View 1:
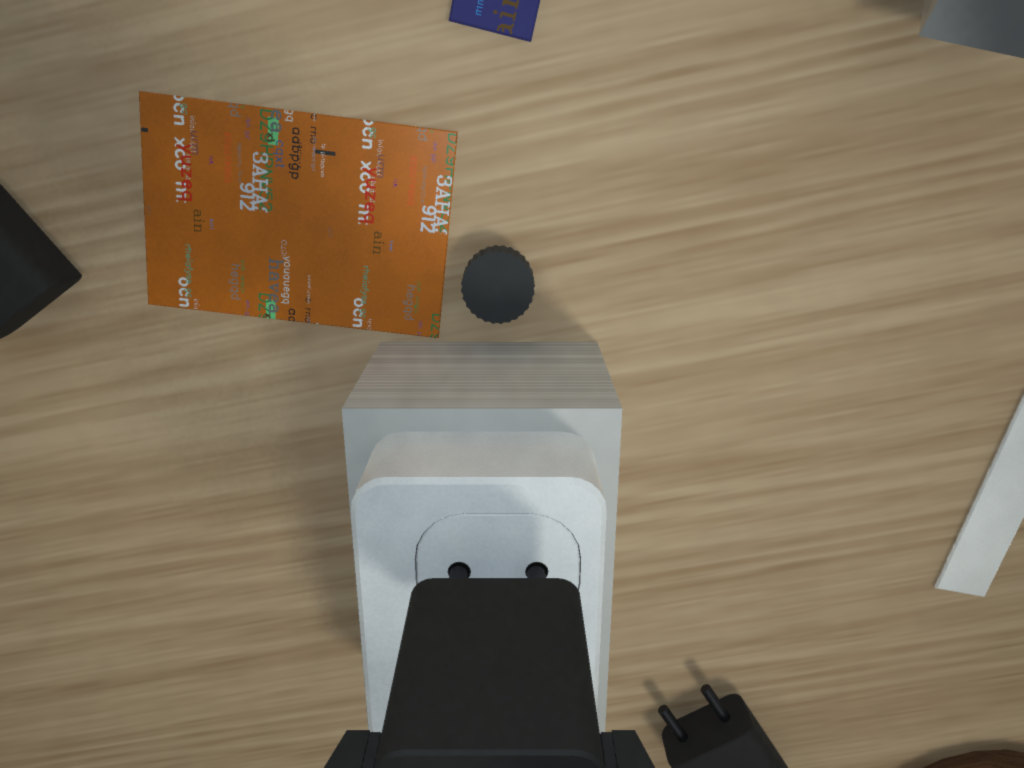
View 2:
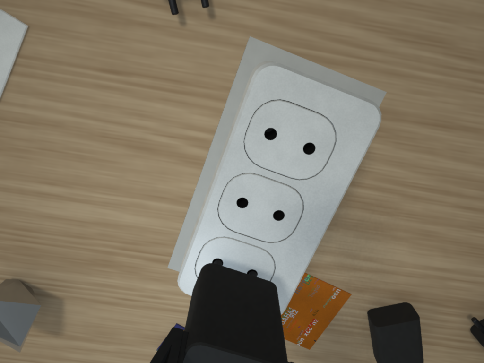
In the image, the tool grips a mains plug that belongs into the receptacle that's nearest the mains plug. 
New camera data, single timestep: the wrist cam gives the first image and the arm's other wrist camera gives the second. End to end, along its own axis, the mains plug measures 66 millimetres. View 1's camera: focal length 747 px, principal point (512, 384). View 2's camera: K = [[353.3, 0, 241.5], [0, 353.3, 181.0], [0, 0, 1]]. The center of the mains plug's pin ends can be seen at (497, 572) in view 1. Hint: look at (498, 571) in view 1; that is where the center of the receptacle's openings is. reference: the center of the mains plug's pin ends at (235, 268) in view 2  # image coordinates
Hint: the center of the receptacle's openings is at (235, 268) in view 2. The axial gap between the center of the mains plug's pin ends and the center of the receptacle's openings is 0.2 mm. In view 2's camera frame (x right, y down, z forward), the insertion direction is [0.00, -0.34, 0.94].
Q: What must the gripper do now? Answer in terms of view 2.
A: It's lined up and straight, so guide it straight in.
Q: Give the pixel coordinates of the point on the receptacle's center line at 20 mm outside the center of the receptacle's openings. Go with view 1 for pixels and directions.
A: (496, 624)
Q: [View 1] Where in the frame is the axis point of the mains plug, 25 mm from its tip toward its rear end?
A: (495, 639)
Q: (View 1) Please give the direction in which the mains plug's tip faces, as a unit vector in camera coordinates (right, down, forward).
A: [0.00, -0.34, 0.94]
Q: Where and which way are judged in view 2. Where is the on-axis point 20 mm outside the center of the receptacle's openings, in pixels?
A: (234, 293)
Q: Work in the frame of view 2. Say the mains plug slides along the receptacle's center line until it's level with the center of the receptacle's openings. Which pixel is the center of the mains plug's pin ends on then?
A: (235, 268)
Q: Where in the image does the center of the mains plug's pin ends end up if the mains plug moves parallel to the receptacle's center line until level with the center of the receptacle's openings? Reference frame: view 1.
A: (497, 572)
